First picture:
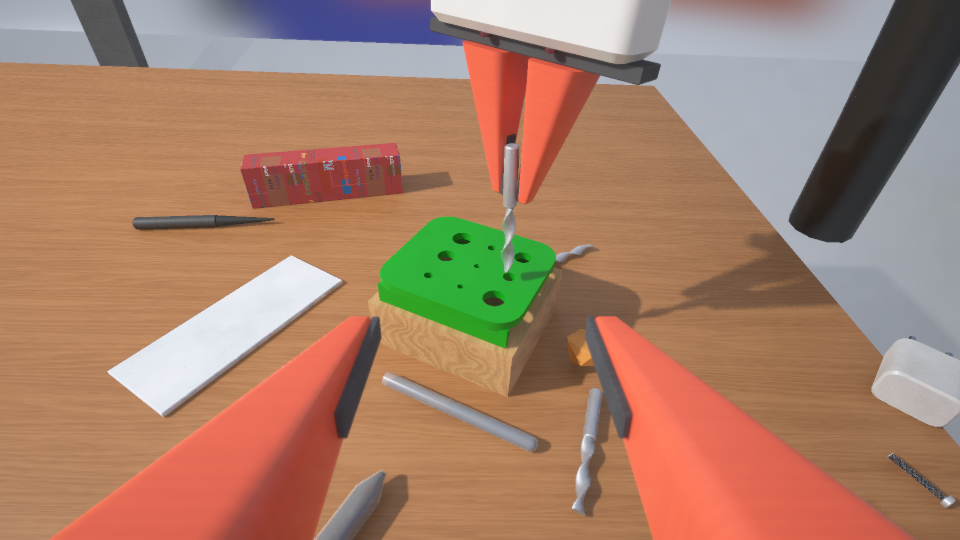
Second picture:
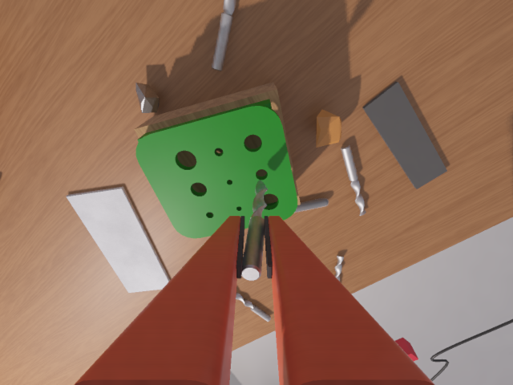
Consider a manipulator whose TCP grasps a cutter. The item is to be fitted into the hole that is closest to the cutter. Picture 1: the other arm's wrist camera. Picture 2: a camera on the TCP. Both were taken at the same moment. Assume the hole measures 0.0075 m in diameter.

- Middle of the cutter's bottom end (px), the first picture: [507, 269]
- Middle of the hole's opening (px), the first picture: [509, 276]
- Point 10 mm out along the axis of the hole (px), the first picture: [510, 263]
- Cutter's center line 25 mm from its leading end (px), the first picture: [508, 230]
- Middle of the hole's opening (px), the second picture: [261, 174]
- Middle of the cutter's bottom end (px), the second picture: [262, 184]
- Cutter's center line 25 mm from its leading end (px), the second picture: [259, 206]
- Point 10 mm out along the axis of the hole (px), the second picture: [262, 182]
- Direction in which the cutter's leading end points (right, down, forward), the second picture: [0.08, -0.46, 0.88]
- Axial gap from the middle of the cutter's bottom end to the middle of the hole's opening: 0.76 cm
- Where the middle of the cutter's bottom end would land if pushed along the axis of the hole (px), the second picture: [261, 179]
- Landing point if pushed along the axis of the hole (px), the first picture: [506, 279]
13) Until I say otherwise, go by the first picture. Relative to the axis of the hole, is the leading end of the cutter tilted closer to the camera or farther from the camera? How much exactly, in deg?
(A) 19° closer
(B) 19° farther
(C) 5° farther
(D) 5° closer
D
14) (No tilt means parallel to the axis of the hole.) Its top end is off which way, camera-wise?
Away from the camera.
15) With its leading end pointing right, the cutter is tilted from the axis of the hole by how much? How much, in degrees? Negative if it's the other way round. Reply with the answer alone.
2
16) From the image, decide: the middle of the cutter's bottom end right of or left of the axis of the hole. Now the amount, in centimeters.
0.17 cm left
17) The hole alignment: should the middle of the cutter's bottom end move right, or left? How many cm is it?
0.17 cm right
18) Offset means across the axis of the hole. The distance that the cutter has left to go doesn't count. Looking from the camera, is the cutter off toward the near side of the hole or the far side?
Near side
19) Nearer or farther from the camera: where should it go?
farther
